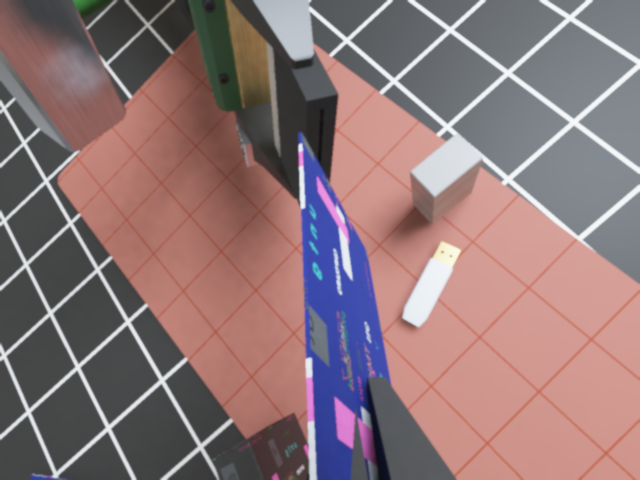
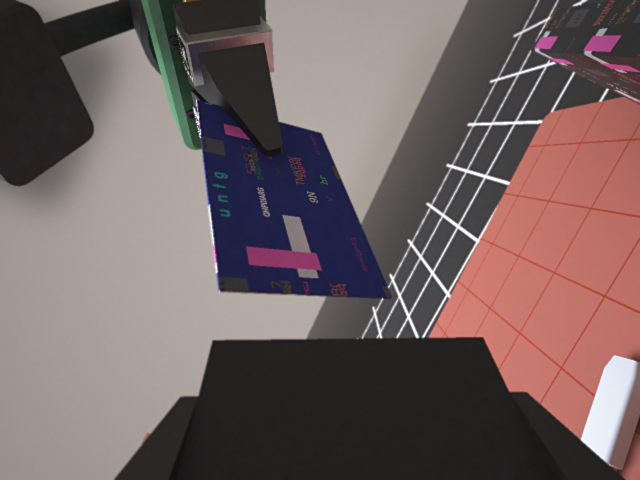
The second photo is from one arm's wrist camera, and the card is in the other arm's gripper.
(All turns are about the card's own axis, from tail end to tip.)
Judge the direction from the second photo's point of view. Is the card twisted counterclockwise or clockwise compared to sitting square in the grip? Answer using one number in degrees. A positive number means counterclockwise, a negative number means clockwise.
-23
